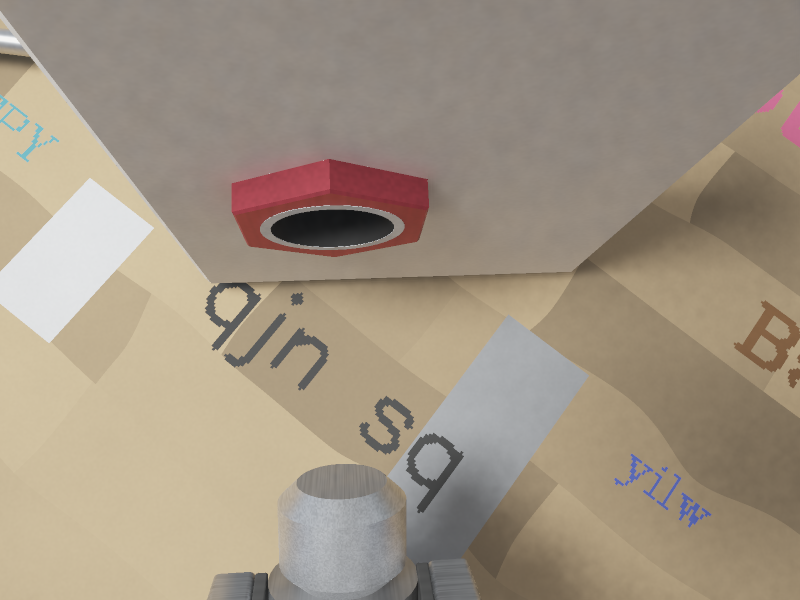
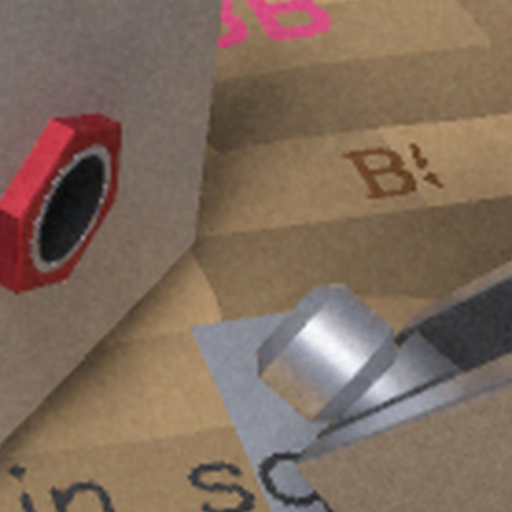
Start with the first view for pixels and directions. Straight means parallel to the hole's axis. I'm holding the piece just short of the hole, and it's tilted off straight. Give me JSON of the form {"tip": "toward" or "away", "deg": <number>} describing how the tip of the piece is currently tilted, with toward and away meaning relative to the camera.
{"tip": "toward", "deg": 21}
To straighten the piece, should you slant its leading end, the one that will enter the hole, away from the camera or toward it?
away
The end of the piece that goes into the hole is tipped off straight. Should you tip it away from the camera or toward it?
away
